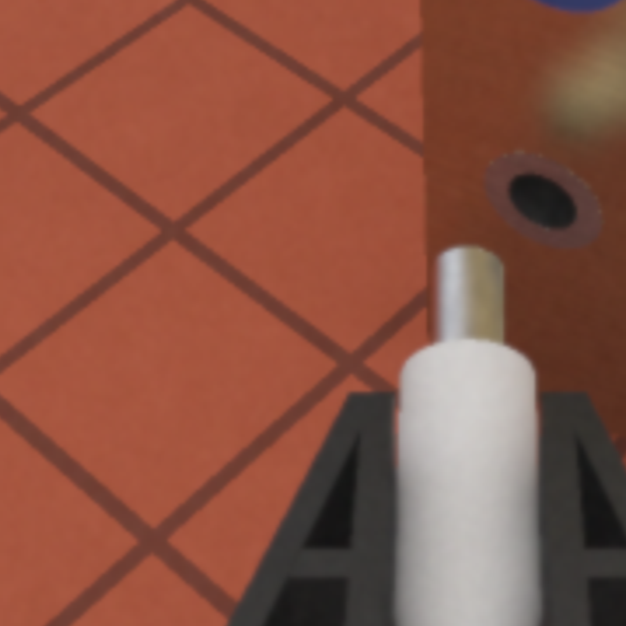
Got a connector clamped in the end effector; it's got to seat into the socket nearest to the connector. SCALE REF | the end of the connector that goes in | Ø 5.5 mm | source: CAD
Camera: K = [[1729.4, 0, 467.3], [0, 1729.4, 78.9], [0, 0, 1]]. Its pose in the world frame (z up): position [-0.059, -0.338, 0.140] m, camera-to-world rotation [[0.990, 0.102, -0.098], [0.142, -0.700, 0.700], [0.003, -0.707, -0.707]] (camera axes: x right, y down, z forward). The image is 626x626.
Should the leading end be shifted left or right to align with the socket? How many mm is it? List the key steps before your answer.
Leading end at (467, 261), socket at (542, 201)
Gap along the axis ≈ 8.5 mm
Pushed straight in, it lands at (513, 188)
Its miss has a component of 31.6 px left
Scale that way ≈ 12.36 px/mm
Offset = 31.6 / 12.36 = 2.6 mm
=> right, 2.6 mm
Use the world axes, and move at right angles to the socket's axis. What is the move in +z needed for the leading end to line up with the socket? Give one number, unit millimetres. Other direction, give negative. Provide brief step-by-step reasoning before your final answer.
Move right ≈ 2.6 mm, along [0.90, -0.29, -0.32]
Move away from the camera ≈ -0.5 mm, along [-0.31, 0.10, -0.95]
z: 2.6 × -0.32 + -0.5 × -0.95 = -0.4 mm
=> -0.4
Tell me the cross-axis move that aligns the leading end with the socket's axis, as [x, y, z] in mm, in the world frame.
[2.5, -0.8, -0.3]
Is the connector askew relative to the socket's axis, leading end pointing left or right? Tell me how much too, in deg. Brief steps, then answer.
Leading end at (467, 261)
20 mm back along its center line: (467, 486)
If it were straight, that would be at (343, 459)
The difference has a component of 120.1 px right
At about 14.25 px/mm, that's 120.1 / 14.25 = 8.4 mm
Its back end leans asin(8.4 / 20) = 25° that way, so its leading end points left
=> left, 25 deg
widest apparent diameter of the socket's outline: 76 px
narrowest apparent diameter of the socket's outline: 46 px
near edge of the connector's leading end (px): (475, 246)
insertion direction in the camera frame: [0.44, -0.63, 0.64]
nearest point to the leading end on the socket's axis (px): (497, 275)
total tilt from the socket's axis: 26 deg
